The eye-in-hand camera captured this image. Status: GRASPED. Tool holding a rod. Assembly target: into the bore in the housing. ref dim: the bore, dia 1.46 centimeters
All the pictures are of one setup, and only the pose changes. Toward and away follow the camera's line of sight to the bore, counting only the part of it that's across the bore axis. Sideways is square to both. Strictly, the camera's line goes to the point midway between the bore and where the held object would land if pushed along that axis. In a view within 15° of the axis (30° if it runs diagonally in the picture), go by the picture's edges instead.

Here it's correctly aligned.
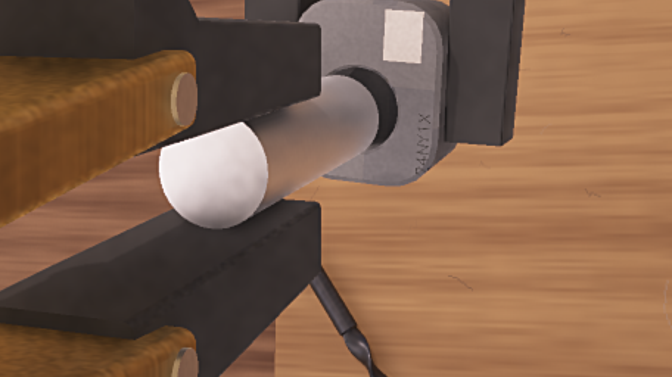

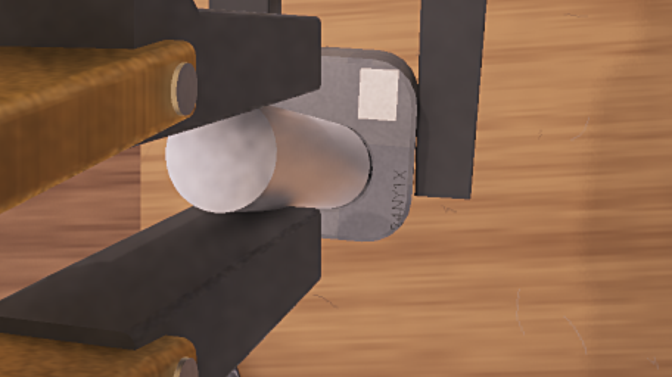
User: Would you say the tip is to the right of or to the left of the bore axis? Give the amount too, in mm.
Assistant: 0.7 mm right

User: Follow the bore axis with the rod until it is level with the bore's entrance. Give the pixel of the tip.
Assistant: (334, 153)

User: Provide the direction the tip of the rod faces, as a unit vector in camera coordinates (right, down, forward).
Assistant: [0.30, 0.17, 0.94]

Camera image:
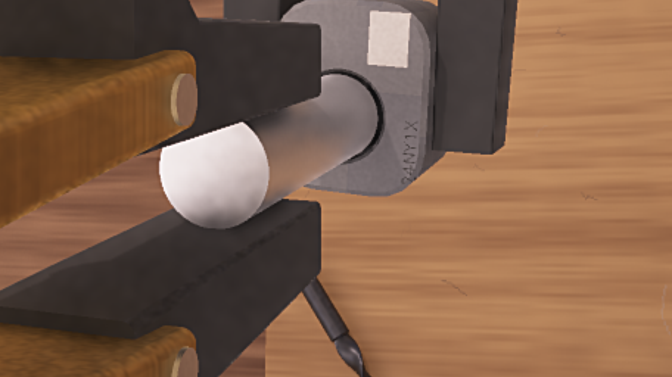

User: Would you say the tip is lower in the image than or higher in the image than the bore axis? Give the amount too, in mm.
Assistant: 0.2 mm higher

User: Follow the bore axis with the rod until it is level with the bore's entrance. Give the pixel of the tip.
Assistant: (338, 115)

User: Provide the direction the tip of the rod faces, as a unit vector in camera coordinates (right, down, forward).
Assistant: [0.34, -0.02, 0.94]

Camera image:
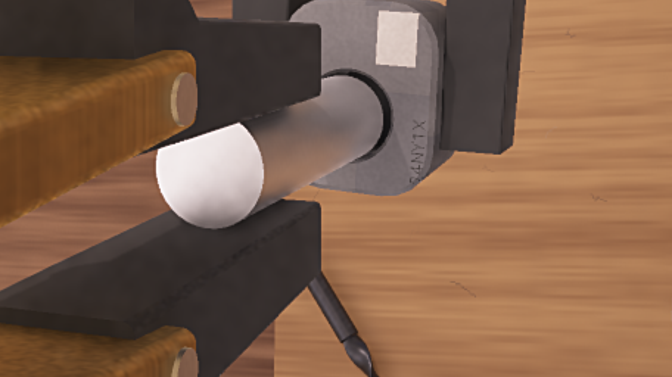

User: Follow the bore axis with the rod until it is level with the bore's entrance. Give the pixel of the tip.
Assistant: (346, 116)

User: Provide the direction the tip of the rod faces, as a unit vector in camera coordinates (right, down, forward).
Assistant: [0.37, -0.01, 0.93]

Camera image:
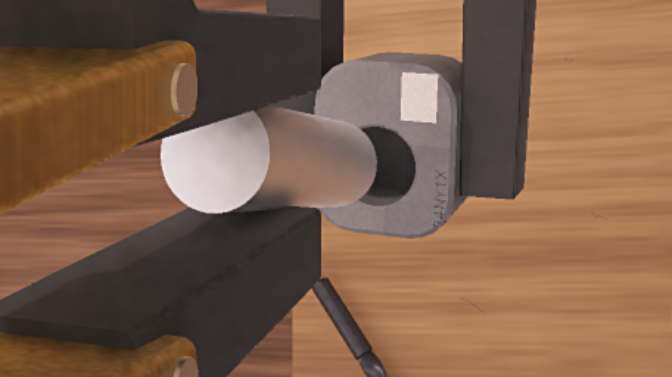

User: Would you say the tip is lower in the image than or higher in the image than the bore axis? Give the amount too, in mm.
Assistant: 4.0 mm higher

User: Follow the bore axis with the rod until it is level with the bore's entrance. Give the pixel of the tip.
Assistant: (372, 142)

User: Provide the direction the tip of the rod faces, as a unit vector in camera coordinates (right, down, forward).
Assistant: [0.34, 0.17, 0.93]

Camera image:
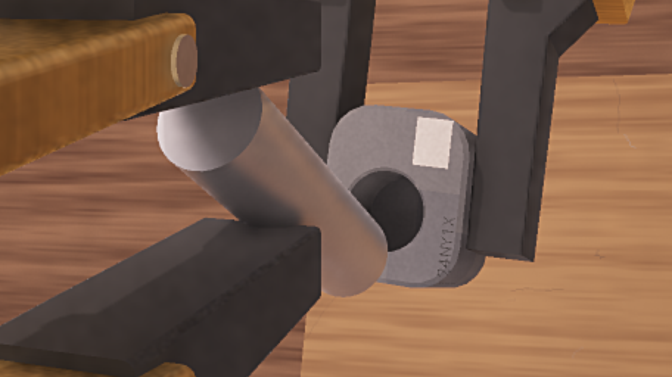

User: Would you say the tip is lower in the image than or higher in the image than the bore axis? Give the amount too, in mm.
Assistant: 8.0 mm lower

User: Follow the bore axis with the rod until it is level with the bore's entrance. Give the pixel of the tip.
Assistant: (389, 258)

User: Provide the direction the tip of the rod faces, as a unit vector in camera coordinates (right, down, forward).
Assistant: [0.38, 0.50, 0.78]

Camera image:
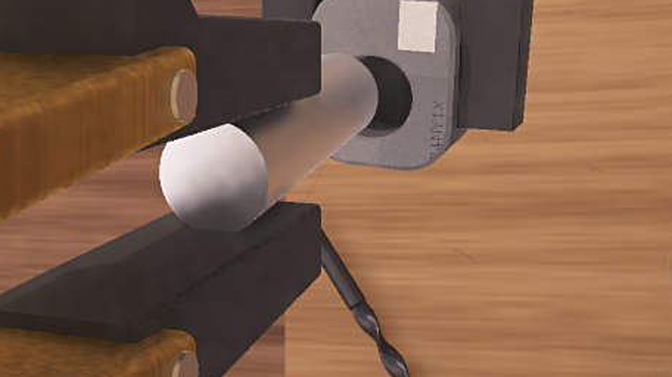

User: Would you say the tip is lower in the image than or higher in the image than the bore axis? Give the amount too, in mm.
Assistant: 2.8 mm higher

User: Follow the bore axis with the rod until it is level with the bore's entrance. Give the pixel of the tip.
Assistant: (365, 82)

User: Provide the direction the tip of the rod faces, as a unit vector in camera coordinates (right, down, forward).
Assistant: [0.34, -0.10, 0.93]

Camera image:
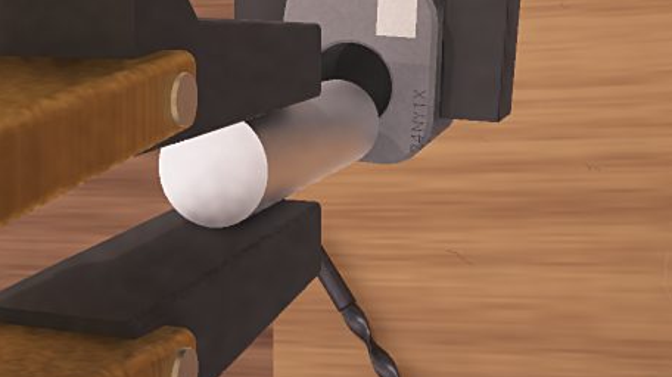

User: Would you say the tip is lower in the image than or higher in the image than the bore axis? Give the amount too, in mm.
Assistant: 4.5 mm lower

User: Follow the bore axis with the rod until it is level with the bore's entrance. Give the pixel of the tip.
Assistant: (347, 116)

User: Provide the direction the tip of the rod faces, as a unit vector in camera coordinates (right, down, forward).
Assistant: [0.35, 0.01, 0.94]
